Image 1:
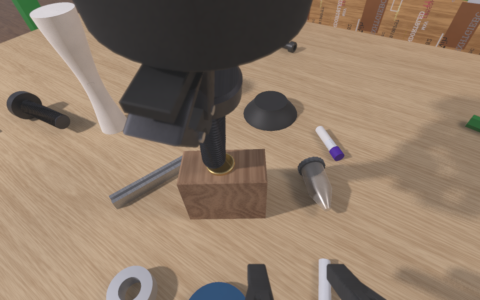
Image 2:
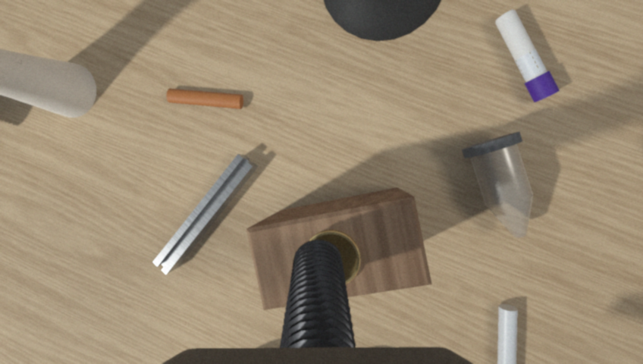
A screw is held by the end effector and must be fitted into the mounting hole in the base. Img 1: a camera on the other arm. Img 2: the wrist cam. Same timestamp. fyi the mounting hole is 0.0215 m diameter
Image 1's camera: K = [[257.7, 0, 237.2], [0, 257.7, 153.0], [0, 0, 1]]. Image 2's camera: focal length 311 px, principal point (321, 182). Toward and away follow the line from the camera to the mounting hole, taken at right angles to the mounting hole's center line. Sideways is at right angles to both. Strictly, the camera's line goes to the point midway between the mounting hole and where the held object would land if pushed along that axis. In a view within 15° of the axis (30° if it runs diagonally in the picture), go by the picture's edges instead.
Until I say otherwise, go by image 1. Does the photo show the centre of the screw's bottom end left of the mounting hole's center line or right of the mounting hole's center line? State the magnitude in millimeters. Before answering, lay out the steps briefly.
Tip at (214, 158), mounting hole at (220, 162)
Gap along the axis ≈ 3.4 mm
Pushed straight in, it lands at (214, 161)
Its miss has a component of 5.6 px left
Scale that way ≈ 1.2 px/mm
Offset = 5.6 / 1.2 = 4.7 mm
So: 4.7 mm left
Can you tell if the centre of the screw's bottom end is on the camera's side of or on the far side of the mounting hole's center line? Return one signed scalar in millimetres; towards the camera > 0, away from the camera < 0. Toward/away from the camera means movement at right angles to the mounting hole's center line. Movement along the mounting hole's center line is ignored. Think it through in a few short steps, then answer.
Image 1: tip at (214, 158), mounting hole at (220, 162)
Image 2: tip at (317, 260), mounting hole at (331, 259)
Let g be the gap along the axis, d the offset away from image 1's camera, and s the offset to the right in image 1
s ≈ -4.6 mm
In image 1 it looks 4.0 mm out along the axis: 0.65 g + 0.76 d + 0.01 s = 4.0
In image 2 it looks 2.2 mm out along the axis: 0.3 g - 0.73 d - 0.62 s = 2.2
Solving: g = 3.5 mm, d = 2.3 mm
So: -2.3
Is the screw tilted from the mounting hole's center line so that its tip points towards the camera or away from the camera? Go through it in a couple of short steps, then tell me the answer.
Tip at (214, 158)
30 mm back along its center line: (212, 139)
If it were straight, that would be at (209, 132)
The difference has a component of 6.6 px towards the camera
At about 0.93 px/mm, that's 6.6 / 0.93 = 7.1 mm
Its tail end leans asin(7.1 / 30) = 14° that way, so its tip points away from the camera
So: away
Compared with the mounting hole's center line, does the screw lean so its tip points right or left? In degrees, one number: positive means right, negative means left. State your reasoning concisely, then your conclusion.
Tip at (214, 158)
30 mm back along its center line: (212, 139)
If it were straight, that would be at (209, 132)
The difference has a component of 1.9 px right
At about 1.36 px/mm, that's 1.9 / 1.36 = 1.4 mm
Its tail end leans asin(1.4 / 30) = 3° that way, so its tip points left
So: -3
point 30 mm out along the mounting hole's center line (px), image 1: (216, 136)
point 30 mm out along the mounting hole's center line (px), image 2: (322, 287)
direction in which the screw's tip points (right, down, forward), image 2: [-0.01, -0.25, 0.97]
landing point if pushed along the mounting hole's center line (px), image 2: (318, 258)
